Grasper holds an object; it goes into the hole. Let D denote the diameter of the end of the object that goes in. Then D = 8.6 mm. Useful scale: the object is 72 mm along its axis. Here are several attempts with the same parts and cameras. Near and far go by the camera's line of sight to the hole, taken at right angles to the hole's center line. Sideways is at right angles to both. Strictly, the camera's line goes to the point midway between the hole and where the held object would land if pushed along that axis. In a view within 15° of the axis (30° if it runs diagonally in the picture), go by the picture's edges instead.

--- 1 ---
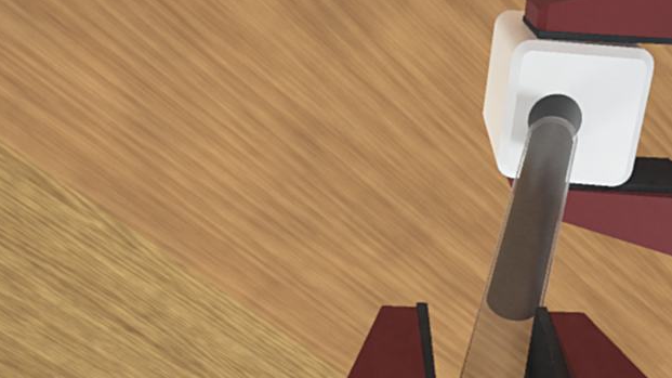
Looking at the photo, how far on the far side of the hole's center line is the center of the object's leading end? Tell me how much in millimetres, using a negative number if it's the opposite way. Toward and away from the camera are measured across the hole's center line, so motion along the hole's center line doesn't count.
1.4
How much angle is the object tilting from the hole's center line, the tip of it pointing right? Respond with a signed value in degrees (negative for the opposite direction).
23
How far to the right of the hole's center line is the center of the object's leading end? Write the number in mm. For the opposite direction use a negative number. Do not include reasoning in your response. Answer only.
-1.5
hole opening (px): (554, 120)

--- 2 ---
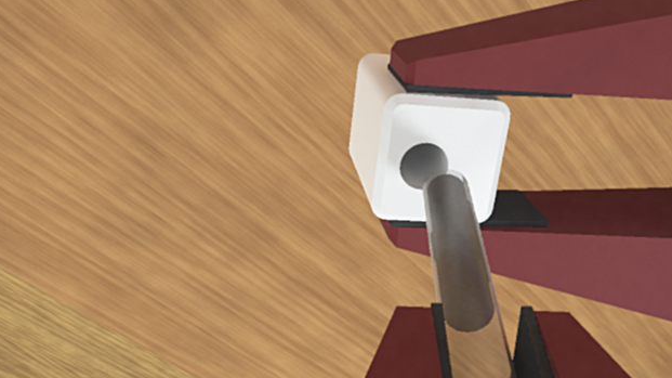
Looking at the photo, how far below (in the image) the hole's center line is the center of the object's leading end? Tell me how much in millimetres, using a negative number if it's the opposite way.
2.7
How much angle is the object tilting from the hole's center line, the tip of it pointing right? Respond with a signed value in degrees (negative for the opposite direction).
9
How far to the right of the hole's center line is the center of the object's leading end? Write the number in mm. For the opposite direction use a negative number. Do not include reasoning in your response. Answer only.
3.1
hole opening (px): (424, 166)

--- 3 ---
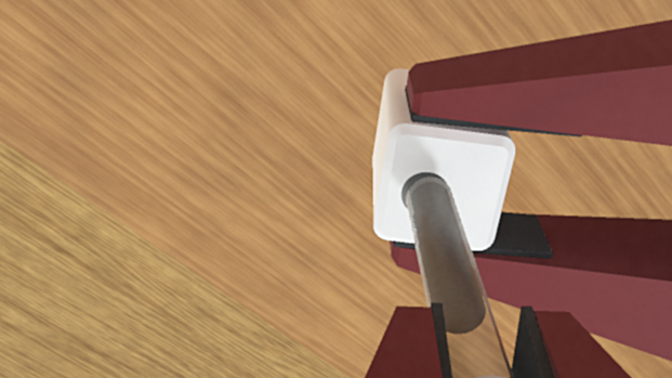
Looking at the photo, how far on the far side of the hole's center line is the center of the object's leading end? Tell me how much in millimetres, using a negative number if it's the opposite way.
-1.8
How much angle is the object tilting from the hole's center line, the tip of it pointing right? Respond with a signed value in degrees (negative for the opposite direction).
-3
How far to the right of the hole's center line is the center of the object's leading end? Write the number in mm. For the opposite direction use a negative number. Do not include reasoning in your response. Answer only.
0.6
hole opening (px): (425, 194)

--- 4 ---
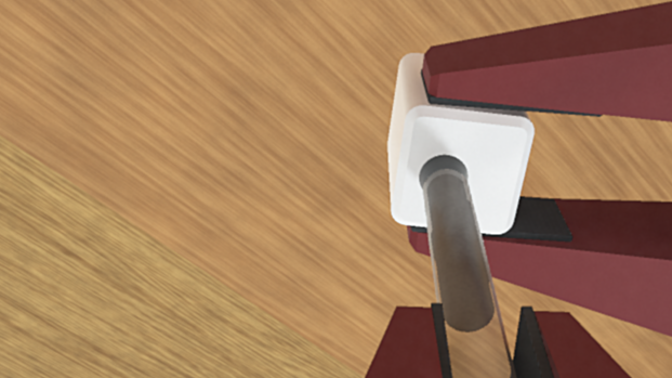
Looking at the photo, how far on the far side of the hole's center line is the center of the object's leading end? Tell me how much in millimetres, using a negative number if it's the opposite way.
0.0
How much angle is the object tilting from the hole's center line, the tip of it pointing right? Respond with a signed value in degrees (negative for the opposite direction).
0
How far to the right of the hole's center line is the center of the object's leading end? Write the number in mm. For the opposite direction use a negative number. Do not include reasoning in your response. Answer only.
0.0
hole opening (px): (443, 177)

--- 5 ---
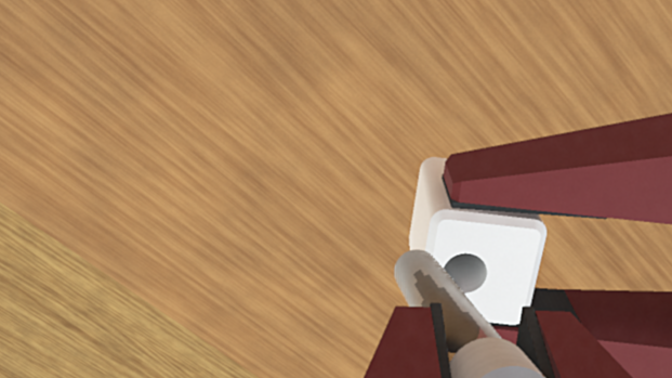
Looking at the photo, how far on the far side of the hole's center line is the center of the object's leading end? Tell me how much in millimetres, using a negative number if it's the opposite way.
-9.0
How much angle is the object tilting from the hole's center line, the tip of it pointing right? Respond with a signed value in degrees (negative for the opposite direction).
-7
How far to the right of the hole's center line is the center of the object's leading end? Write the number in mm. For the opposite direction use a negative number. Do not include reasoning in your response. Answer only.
-9.3
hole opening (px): (464, 273)

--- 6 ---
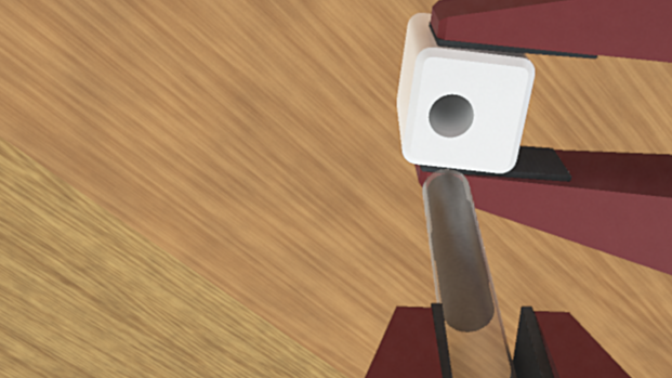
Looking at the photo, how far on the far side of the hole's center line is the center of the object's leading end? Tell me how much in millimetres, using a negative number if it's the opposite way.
5.5
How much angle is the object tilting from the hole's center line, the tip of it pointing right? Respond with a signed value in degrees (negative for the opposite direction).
1
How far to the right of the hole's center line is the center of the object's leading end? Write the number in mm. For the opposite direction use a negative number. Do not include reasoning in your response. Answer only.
-4.4
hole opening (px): (451, 116)
